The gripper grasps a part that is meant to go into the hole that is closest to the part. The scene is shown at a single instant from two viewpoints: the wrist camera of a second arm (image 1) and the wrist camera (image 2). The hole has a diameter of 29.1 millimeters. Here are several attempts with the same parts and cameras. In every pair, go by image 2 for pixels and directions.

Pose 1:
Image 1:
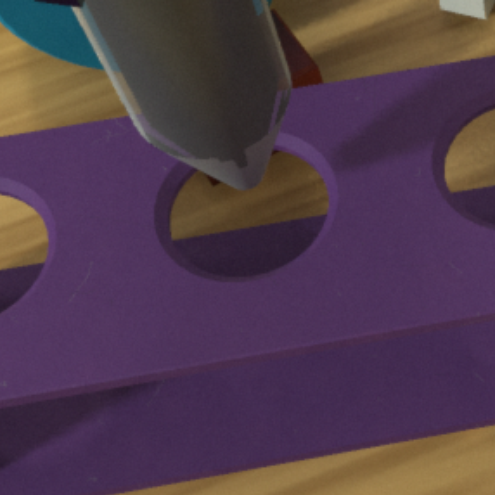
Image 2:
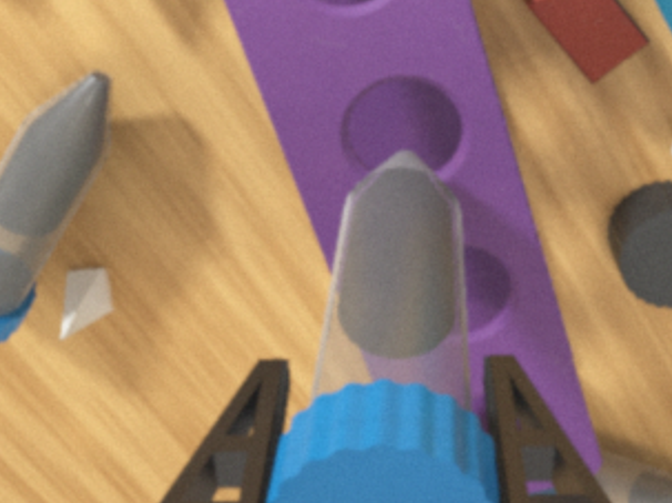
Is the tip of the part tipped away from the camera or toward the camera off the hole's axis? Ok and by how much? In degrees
toward, 1.5°
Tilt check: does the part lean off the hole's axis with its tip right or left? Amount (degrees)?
right, 2.2°

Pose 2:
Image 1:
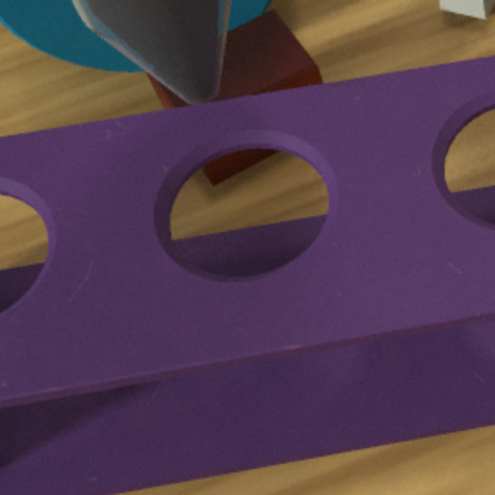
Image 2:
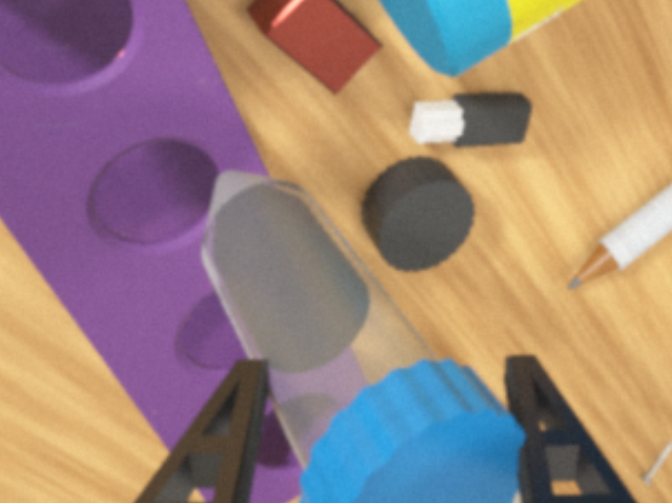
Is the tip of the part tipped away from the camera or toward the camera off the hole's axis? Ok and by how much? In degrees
away, 2.0°
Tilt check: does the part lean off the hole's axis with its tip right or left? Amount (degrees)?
left, 5.7°

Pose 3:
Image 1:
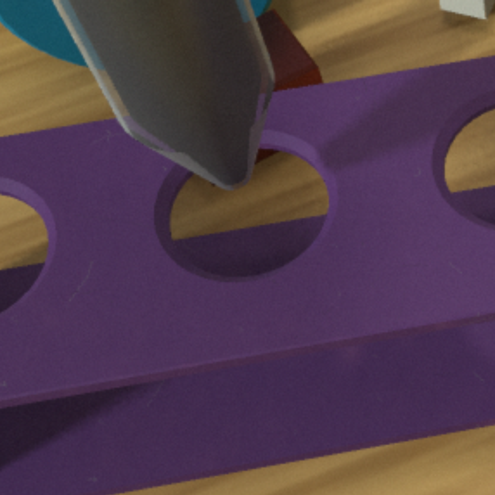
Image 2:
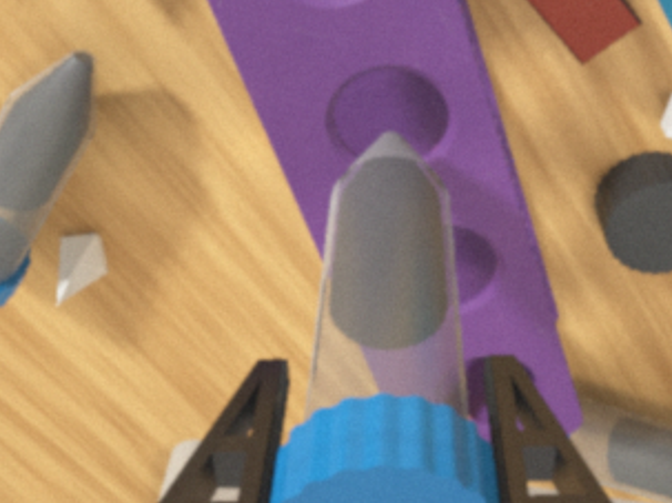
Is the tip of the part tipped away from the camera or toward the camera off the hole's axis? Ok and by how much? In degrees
0.0°
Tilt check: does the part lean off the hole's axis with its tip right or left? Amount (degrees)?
0.0°
